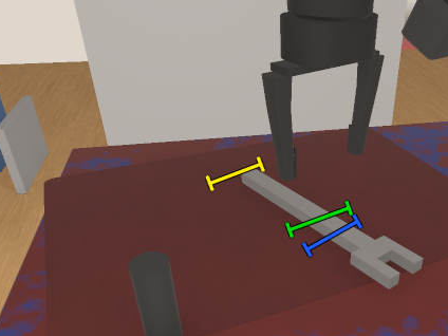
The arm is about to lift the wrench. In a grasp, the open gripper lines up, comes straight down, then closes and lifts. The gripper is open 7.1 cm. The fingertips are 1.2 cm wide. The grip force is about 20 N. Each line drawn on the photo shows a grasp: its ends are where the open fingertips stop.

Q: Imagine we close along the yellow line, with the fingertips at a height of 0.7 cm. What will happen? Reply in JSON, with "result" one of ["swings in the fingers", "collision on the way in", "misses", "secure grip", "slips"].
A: {"result": "misses"}
